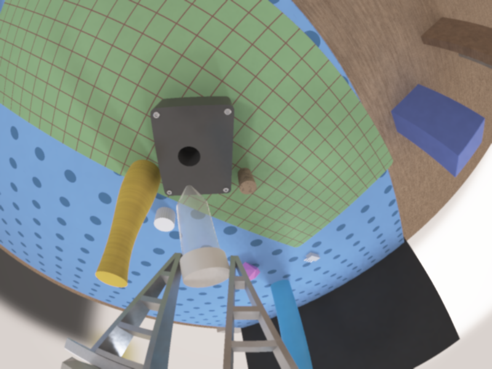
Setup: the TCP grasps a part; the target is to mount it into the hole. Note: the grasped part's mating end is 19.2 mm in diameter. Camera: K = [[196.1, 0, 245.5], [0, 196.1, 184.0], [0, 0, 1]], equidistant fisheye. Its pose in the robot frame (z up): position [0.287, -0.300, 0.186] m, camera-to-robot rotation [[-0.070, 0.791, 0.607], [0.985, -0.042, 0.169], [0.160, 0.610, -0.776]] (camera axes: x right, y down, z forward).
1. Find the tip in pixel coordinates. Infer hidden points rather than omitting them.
(189, 187)
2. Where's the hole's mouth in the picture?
(189, 156)
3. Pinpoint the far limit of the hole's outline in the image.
(187, 166)
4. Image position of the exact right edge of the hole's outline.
(200, 158)
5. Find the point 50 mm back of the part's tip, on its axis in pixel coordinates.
(201, 254)
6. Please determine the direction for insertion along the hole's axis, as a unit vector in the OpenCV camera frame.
[-0.16, -0.61, 0.78]
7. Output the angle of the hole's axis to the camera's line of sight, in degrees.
29.9°
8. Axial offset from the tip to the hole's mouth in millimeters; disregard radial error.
50.0 mm
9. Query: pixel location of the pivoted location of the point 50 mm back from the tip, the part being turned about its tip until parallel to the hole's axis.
(184, 252)
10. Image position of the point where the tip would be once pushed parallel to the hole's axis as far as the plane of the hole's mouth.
(193, 152)
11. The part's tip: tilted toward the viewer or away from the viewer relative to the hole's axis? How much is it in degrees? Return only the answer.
toward, 1.5°
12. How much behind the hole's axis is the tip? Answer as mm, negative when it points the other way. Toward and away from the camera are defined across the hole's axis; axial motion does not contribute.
-5.3
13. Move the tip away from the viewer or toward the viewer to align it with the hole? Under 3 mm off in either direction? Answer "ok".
away
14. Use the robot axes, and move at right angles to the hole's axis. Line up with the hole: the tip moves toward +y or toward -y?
-y
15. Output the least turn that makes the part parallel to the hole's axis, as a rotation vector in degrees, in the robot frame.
[10, -4, 0]
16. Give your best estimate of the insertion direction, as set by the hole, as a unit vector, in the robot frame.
[0.00, 0.00, -1.00]
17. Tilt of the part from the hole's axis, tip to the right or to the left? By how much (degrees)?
left, 10.1°
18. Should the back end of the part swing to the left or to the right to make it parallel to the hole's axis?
left
